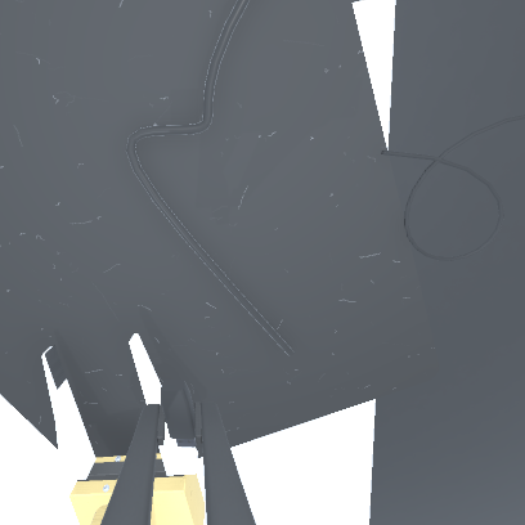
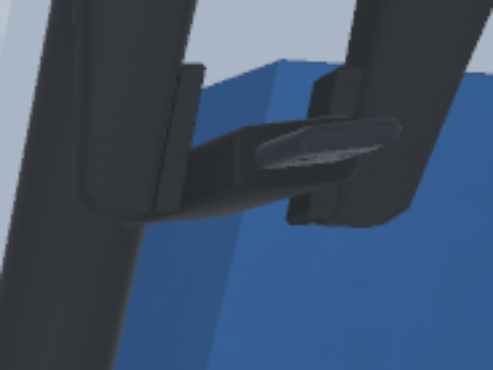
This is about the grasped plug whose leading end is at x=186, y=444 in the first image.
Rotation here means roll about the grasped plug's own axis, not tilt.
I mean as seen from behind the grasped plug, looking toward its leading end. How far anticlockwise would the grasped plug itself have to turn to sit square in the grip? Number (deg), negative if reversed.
10
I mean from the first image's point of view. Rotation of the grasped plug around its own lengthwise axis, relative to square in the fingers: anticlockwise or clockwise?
Clockwise
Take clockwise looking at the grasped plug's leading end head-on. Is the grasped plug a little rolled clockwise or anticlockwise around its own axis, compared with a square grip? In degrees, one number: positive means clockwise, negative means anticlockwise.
-10
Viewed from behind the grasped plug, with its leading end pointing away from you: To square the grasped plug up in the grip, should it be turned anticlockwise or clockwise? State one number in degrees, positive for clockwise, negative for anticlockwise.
-10
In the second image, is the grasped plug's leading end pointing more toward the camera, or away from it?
Toward
